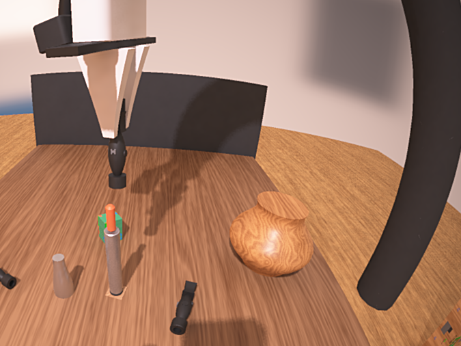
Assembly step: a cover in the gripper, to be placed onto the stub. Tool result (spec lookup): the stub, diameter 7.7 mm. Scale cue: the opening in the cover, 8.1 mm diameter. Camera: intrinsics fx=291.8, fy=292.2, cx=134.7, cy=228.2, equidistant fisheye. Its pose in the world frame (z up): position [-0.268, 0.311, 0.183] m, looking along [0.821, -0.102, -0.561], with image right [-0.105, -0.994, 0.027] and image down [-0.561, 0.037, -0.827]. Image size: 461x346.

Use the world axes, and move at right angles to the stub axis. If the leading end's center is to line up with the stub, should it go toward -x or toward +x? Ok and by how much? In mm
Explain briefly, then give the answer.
Move to the right ≈ -7.1 mm, along [-0.02, -1.00, 0.04]
Move away from the viewer ≈ -16.0 mm, along [1.00, -0.01, 0.09]
x: -7.1 × -0.02 + -16.0 × 1.0 = -15.9 mm
So: -x, 15.9 mm
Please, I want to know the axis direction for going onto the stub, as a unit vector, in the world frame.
[0.09, -0.04, -1.00]
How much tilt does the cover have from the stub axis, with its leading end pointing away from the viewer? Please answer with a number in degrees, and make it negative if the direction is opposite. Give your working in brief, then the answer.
Leading end at [117, 186]
30 mm back along its center line: [117, 151]
If it were straight, that would be at [116, 154]
The difference has a component of 2.9 px away from the viewer
At about 0.51 px/mm, that's 2.9 / 0.51 = 5.7 mm
Its tail end leans asin(5.7 / 30) = 11° that way, so its leading end points toward the viewer
So: -11
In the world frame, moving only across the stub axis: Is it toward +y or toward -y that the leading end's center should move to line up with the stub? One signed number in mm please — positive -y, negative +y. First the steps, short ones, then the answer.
Move to the right ≈ -7.1 mm, along [-0.02, -1.00, 0.04]
Move away from the viewer ≈ -16.0 mm, along [1.00, -0.01, 0.09]
y: -7.1 × -1.0 + -16.0 × -0.01 = 7.3 mm
So: -7.3
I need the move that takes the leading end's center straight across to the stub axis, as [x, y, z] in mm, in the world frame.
[-15.8, 7.3, -1.7]
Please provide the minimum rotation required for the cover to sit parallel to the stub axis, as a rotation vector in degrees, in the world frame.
[-2, -11, 0]
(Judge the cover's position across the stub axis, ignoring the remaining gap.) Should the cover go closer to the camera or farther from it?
Closer
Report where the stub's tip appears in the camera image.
[110, 205]
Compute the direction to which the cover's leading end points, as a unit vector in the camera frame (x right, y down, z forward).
[-0.01, 0.88, 0.47]
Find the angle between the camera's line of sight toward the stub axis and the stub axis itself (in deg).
55°
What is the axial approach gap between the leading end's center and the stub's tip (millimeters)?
8.3 mm
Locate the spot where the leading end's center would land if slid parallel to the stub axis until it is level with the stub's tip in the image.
[117, 194]
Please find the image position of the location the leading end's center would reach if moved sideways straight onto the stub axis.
[109, 196]
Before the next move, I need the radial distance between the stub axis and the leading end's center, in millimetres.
17.5 mm
